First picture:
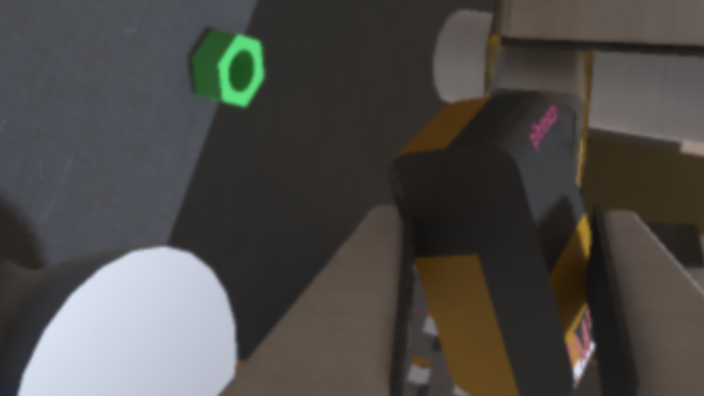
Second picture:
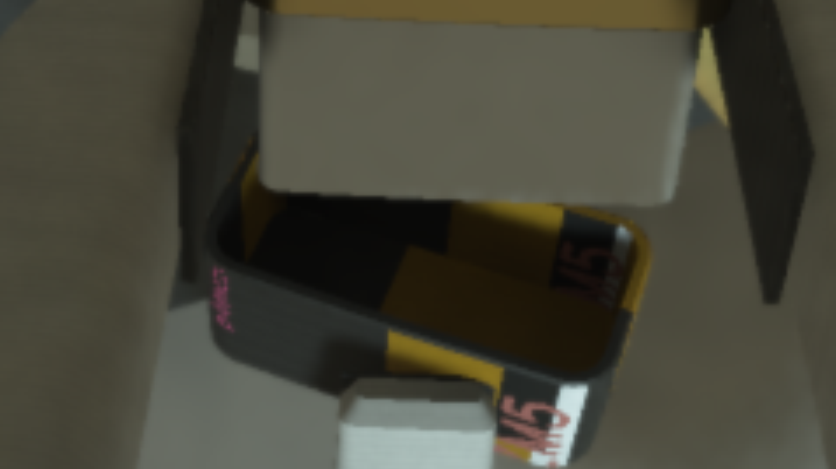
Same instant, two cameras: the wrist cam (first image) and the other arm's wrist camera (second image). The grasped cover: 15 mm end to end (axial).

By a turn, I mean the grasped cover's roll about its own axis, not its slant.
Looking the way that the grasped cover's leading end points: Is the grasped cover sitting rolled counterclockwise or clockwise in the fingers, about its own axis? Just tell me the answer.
counterclockwise
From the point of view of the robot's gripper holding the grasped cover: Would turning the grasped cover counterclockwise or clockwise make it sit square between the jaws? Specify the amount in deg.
clockwise, 18°
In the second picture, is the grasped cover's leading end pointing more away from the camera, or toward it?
toward
